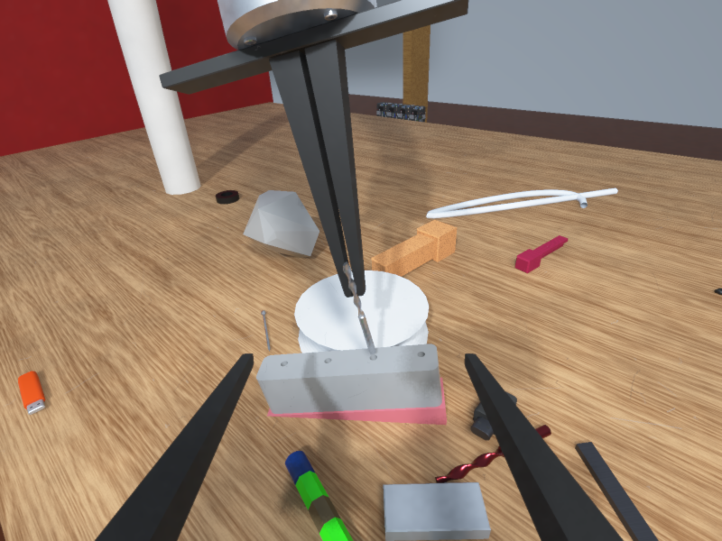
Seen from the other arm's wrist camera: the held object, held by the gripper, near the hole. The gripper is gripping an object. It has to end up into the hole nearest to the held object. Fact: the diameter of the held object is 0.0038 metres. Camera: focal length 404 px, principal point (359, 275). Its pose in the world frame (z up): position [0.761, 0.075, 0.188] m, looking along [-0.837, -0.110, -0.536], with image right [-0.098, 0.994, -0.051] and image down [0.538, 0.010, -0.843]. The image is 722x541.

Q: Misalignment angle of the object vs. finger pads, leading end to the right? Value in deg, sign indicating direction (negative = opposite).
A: 0
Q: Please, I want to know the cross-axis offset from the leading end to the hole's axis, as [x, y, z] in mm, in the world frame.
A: [1.3, -0.1, 0.0]
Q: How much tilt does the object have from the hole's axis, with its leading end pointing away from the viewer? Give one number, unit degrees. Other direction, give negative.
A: -1
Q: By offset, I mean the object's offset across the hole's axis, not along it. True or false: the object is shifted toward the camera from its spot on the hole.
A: False
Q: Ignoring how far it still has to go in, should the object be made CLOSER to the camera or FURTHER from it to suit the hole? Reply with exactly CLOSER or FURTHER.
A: CLOSER
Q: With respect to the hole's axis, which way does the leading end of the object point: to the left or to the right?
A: Right
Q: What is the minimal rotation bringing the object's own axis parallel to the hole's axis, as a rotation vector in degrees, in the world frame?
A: [-4, 0, 0]
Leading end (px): (372, 352)
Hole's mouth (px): (373, 357)
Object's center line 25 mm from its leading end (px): (361, 315)
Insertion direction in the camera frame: [0.18, 0.84, 0.52]
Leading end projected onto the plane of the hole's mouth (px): (373, 355)
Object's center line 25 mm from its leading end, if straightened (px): (364, 315)
